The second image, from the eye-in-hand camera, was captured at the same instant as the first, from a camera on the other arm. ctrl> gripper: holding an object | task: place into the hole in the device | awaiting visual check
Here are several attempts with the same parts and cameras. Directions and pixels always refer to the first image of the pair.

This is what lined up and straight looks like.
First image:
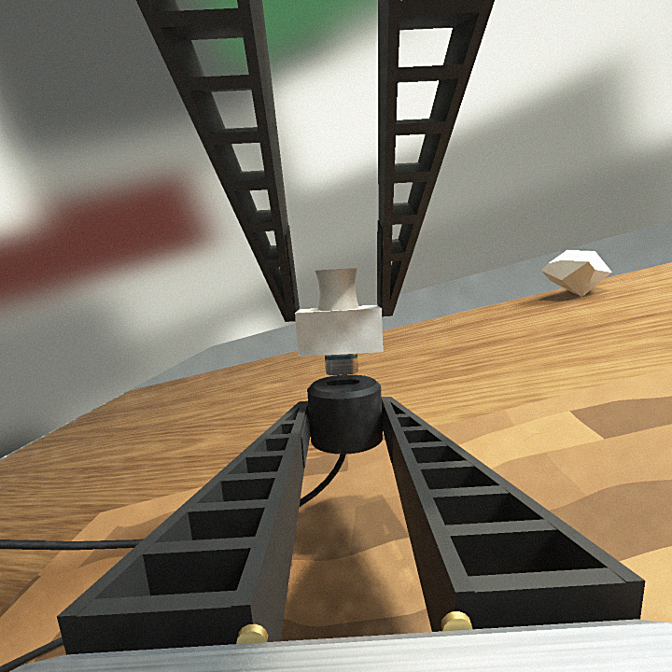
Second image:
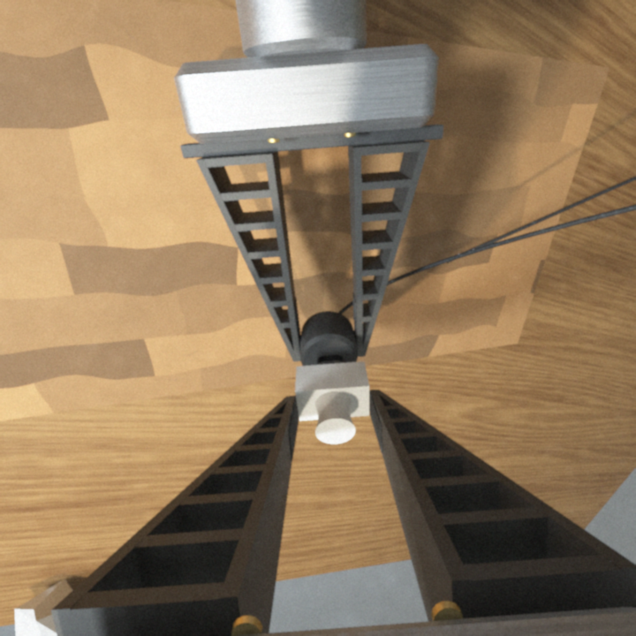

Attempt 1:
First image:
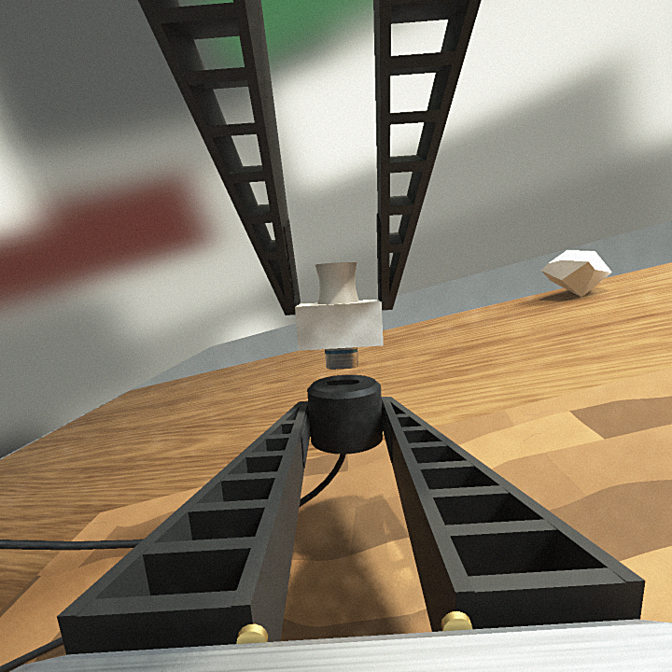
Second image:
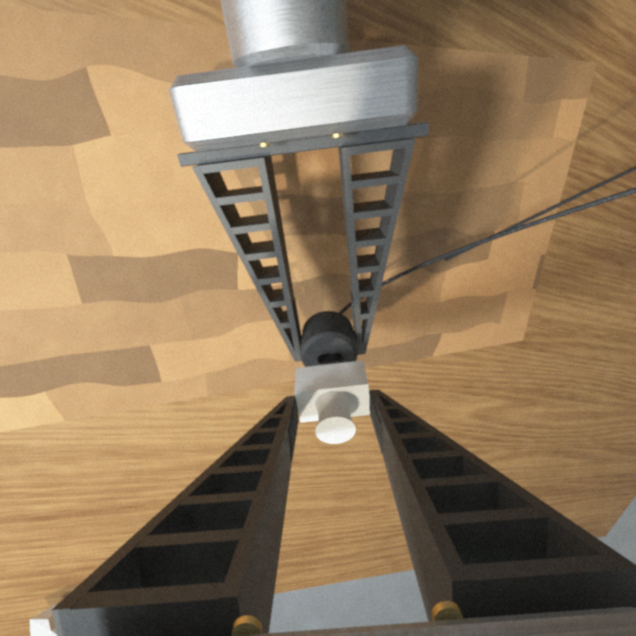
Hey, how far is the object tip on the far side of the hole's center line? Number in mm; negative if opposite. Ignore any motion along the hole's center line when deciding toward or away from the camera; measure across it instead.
0.3

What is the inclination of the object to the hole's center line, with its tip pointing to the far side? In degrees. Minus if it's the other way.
0

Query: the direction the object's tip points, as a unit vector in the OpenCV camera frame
[0.06, 0.99, 0.15]

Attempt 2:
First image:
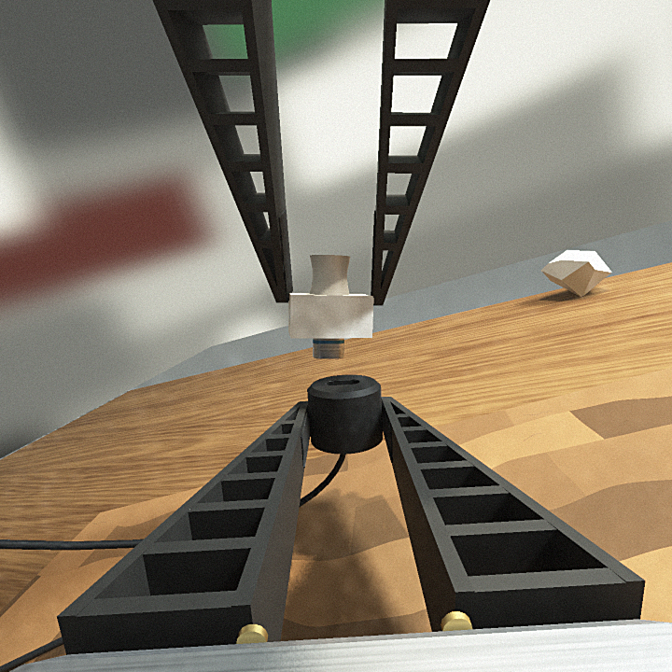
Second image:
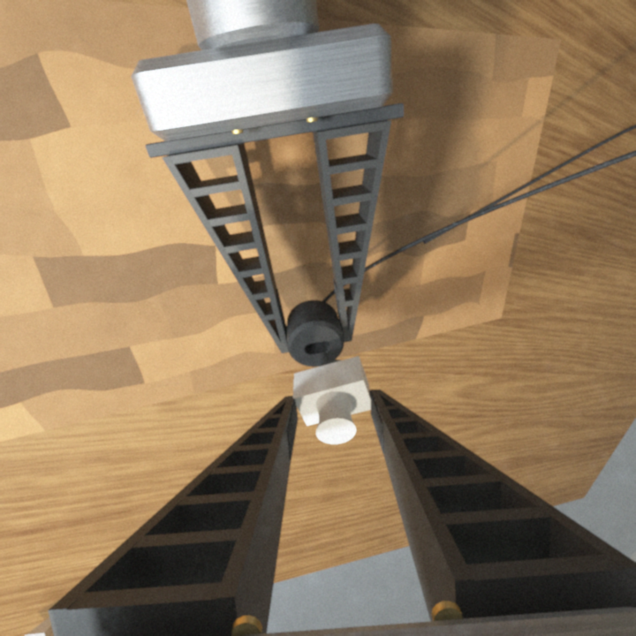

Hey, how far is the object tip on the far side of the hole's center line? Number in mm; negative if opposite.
6.3

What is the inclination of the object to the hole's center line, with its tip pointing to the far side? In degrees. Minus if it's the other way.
0

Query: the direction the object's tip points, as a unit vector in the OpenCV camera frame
[-0.02, 0.99, 0.16]

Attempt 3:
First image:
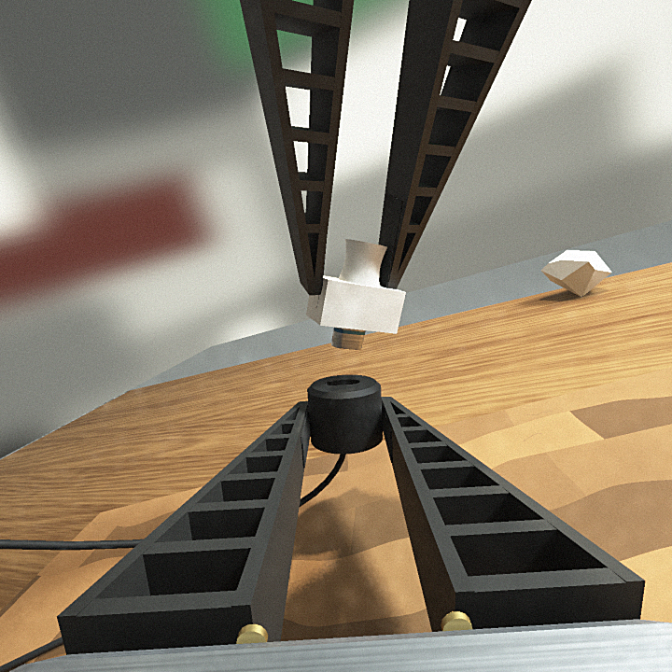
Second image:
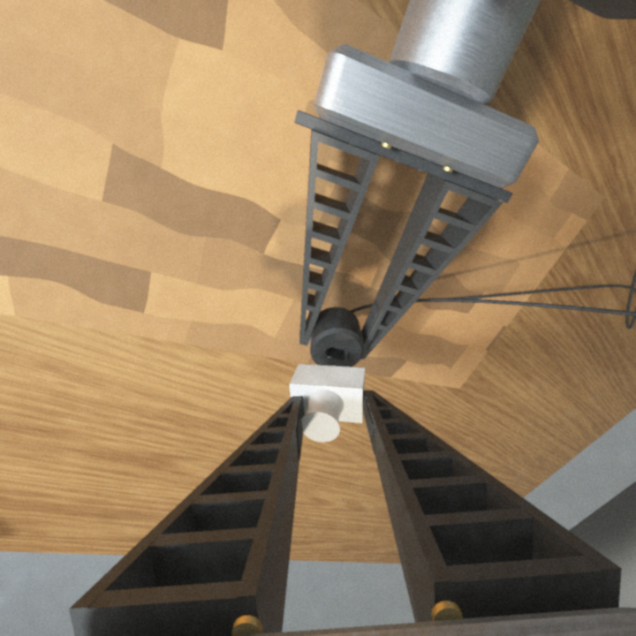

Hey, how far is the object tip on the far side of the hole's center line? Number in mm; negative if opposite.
0.7

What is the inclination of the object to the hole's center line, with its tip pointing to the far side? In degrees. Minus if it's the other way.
4

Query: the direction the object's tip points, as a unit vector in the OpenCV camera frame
[-0.18, 0.96, 0.21]

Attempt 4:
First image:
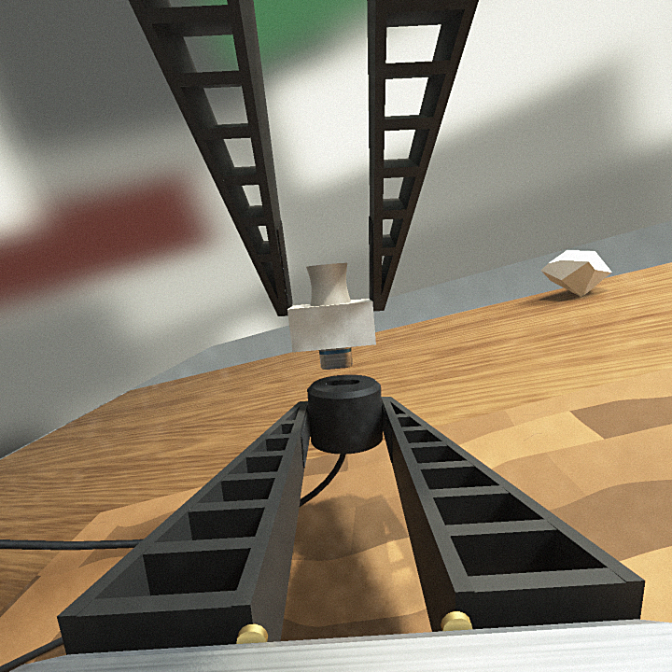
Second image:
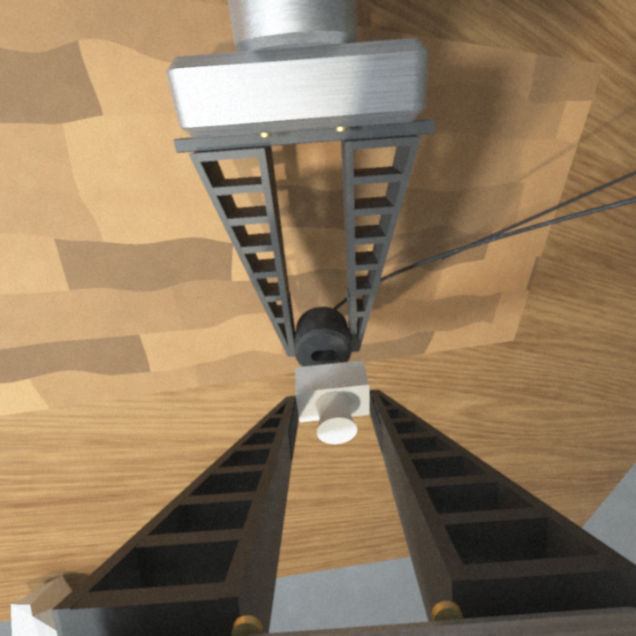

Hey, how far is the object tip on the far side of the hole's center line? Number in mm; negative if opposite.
2.6

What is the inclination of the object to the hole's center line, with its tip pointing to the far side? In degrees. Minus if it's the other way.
1

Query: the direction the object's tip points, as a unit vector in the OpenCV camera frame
[0.09, 0.98, 0.17]
